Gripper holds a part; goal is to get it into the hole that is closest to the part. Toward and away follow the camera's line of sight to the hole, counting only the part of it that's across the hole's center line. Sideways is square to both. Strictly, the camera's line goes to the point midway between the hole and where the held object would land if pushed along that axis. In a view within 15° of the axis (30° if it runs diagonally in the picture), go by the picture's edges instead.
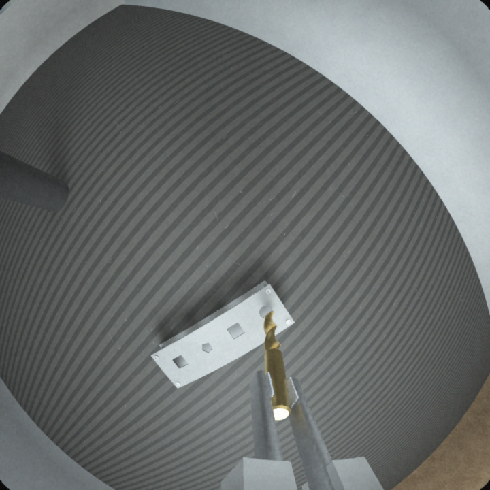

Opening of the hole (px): (266,311)
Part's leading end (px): (269,315)
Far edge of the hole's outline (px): (269,317)
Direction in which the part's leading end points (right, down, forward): [0.06, -0.11, 0.99]
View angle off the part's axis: 25.3 degrees
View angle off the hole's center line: 17.1 degrees
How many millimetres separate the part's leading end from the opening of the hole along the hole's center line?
Unclear at this size: roughly 0 to 23 mm. A closer look would help.
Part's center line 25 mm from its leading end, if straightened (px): (273,322)
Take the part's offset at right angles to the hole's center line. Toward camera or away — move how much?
4.0 mm toward the camera.
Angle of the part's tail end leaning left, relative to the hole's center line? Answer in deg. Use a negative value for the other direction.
10.3
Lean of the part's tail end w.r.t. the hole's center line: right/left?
Left
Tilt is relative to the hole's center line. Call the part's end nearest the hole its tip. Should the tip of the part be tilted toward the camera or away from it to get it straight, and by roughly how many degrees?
Away from the camera, 4.9°
